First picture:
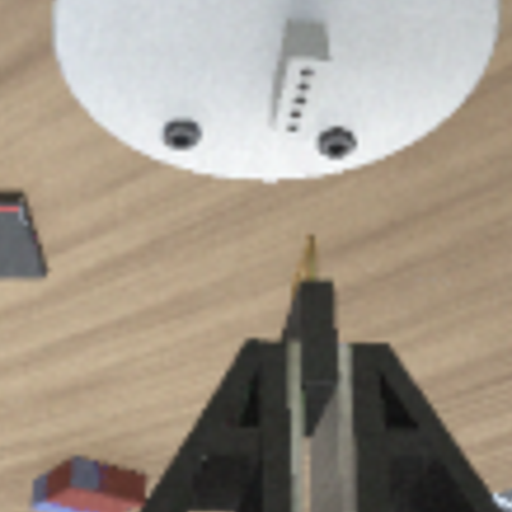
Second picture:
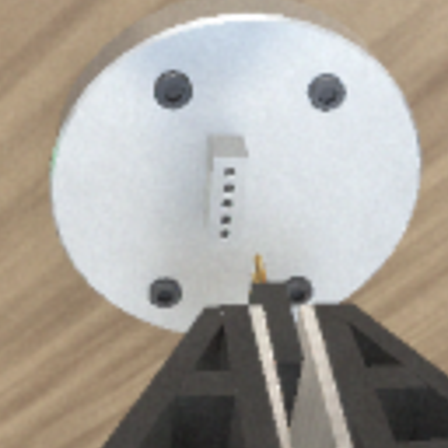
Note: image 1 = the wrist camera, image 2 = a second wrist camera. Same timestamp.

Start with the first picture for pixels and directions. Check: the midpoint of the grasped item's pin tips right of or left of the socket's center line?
left
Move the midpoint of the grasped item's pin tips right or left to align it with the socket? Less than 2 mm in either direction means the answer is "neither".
neither
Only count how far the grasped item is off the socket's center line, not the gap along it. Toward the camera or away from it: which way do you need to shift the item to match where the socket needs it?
Toward
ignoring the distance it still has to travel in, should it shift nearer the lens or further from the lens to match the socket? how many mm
nearer the lens, 2 mm
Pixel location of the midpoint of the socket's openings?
(300, 101)
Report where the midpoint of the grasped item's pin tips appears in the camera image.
(302, 261)
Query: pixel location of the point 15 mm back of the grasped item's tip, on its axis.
(307, 384)
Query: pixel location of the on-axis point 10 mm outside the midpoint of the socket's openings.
(304, 167)
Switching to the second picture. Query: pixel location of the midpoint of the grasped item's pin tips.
(252, 292)
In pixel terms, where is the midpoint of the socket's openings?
(227, 204)
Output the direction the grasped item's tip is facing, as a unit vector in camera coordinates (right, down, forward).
[0.00, -0.53, 0.85]
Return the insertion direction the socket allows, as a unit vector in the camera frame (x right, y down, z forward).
[0.00, -0.53, 0.85]
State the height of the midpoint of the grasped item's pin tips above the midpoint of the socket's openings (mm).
22 mm
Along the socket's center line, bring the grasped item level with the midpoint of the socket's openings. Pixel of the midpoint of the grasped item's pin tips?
(231, 192)
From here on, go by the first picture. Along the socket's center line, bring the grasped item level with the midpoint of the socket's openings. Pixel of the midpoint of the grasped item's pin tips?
(294, 111)
